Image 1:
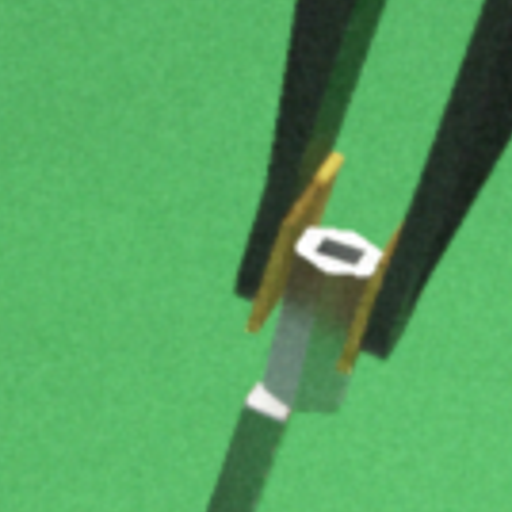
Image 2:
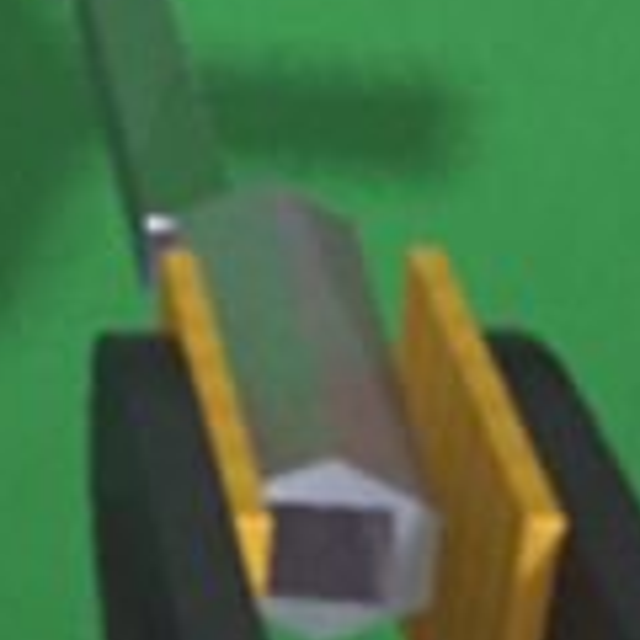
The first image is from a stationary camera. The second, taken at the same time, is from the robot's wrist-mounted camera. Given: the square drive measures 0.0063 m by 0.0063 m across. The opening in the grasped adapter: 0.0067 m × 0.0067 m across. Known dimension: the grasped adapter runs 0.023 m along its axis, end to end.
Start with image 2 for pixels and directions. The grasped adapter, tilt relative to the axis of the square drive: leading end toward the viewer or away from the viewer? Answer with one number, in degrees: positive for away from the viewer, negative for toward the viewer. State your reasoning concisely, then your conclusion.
Leading end at (260, 256)
20 mm back along its center line: (315, 509)
If it were straight, that would be at (348, 523)
The difference has a component of 18.5 px toward the viewer
At about 13.47 px/mm, that's 18.5 / 13.47 = 1.4 mm
Its tail end leans asin(1.4 / 20) = 4° that way, so its leading end points away from the viewer
Final answer: 4
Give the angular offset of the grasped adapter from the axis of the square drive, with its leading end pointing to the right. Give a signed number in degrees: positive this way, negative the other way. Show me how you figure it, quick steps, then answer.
Leading end at (260, 256)
20 mm back along its center line: (315, 509)
If it were straight, that would be at (348, 523)
The difference has a component of 28.0 px to the left
At about 18.88 px/mm, that's 28.0 / 18.88 = 1.5 mm
Its tail end leans asin(1.5 / 20) = 4° that way, so its leading end points to the right
Final answer: 4
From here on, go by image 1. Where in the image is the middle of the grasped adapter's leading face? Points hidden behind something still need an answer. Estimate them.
(303, 393)
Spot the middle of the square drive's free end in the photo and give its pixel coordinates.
(271, 400)
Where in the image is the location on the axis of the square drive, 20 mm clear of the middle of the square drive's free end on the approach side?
(312, 284)
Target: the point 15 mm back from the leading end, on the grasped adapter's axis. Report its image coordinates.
(327, 300)
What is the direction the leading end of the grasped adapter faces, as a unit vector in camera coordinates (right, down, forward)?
[-0.25, 0.83, 0.50]
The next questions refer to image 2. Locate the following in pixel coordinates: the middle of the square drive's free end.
(194, 261)
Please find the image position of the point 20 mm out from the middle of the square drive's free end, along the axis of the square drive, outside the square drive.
(268, 521)
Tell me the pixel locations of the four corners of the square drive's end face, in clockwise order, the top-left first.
(147, 223), (246, 222), (240, 298), (142, 299)
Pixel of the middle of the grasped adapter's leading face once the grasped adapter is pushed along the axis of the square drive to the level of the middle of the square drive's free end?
(252, 234)
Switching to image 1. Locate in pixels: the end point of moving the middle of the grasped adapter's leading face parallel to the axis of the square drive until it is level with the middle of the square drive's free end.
(299, 403)
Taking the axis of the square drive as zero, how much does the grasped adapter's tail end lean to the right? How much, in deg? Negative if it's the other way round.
-5
